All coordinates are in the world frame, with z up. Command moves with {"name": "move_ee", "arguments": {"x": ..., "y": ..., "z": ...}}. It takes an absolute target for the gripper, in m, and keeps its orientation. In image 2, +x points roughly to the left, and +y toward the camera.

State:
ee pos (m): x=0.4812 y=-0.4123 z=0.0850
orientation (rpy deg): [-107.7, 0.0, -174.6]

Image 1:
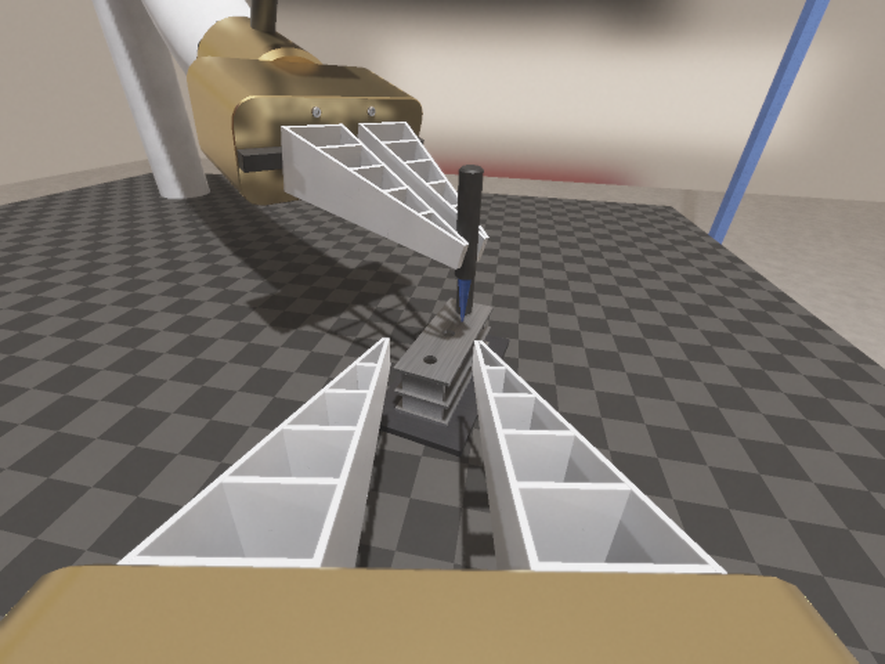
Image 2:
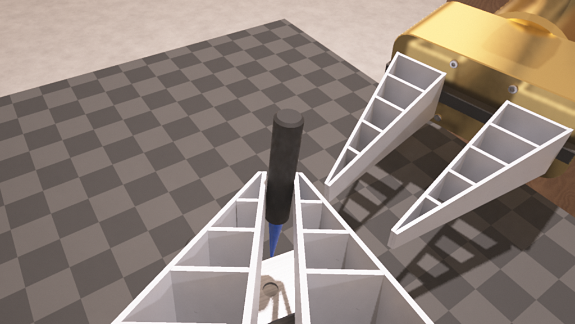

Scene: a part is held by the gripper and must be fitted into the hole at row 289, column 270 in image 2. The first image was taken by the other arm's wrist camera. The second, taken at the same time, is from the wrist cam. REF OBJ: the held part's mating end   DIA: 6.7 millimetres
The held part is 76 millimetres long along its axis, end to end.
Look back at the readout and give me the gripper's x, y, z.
x=0.4812 y=-0.4123 z=0.0850
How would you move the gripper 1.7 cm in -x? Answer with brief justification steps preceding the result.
Now at x=0.4812 y=-0.4123 z=0.0850
Move by x=-0.0170 y=0.0000 z=0.0000
x: 0.4812 - 0.0170 = 0.4642
y: -0.4123 + 0.0000 = -0.4123
z: 0.0850 + 0.0000 = 0.0850
Answer: {"name": "move_ee", "arguments": {"x": 0.4642, "y": -0.4123, "z": 0.0850}}
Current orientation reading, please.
[-107.7, 0.0, -174.6]
